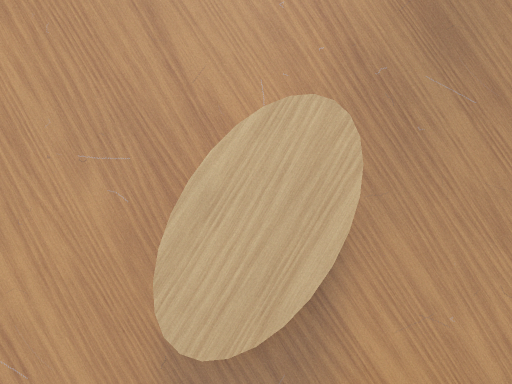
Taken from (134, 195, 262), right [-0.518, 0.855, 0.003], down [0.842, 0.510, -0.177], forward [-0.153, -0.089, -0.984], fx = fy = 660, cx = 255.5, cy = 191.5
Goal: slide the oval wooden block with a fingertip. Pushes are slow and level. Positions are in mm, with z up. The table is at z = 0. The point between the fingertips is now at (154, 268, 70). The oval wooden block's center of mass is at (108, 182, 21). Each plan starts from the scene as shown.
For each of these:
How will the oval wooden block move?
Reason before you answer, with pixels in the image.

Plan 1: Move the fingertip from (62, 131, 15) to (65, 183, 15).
Center of mass: (259, 230)
Path: (208, 65) to (319, 140)
Looking along the push, its line passes 42 mm left of the center of mass.
Pushing on the left turns it clockwise.
Answer: It slides, and turns clockwise by about 40° (seen from above).

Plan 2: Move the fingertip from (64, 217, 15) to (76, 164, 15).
Center of mass: (259, 230)
Path: (396, 181) to (260, 138)
Looking along the push, its line passes 35 mm right of the center of mass.
Pushing on the right turns it counterclockwise.
Answer: It slides, and turns counterclockwise by about 40° (seen from above).

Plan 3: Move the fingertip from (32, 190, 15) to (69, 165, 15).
Center of mass: (259, 230)
Path: (376, 78) to (272, 123)
Looking along the push, its line passes 36 mm right of the center of mass.
Pushing on the right turns it counterclockwise.
Answer: It slides, and turns counterclockwise by about 15° (seen from above).
